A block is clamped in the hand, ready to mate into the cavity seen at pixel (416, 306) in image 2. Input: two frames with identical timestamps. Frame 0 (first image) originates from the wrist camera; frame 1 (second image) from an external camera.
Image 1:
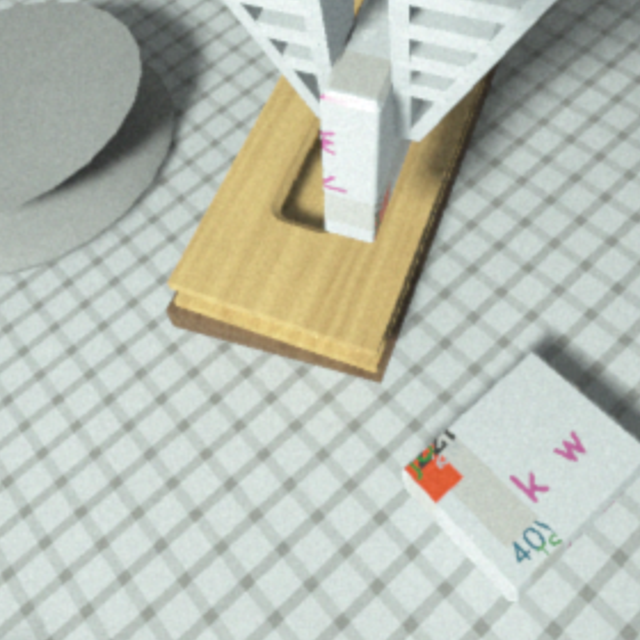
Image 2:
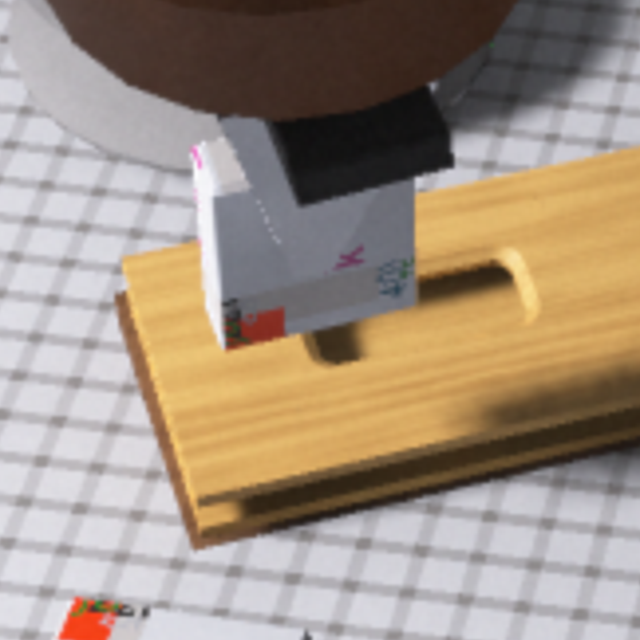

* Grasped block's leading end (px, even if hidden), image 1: (372, 179)
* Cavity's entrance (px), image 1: (329, 165)
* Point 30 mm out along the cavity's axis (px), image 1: (324, 69)
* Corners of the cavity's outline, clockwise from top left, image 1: (327, 107), (379, 121), (331, 229), (275, 212)
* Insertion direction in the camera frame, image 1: [0.02, 0.54, 0.84]
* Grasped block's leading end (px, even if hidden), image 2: (311, 308)
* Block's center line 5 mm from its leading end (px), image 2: (310, 285)
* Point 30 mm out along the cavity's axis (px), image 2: (409, 173)
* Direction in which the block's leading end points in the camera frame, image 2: [-0.12, 0.52, 0.85]
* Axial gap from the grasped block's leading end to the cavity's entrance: 26 mm
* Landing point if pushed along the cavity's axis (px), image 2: (322, 420)
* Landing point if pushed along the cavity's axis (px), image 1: (371, 253)

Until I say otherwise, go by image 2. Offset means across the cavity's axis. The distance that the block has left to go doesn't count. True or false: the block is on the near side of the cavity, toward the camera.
True

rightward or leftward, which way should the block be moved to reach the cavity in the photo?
rightward

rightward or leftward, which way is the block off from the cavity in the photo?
leftward

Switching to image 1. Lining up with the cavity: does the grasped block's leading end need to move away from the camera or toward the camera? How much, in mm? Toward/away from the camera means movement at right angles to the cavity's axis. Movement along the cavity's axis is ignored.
Away, 23 mm

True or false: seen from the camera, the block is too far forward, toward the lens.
True

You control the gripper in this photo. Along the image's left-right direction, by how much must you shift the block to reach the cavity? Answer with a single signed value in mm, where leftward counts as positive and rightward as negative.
+8 mm
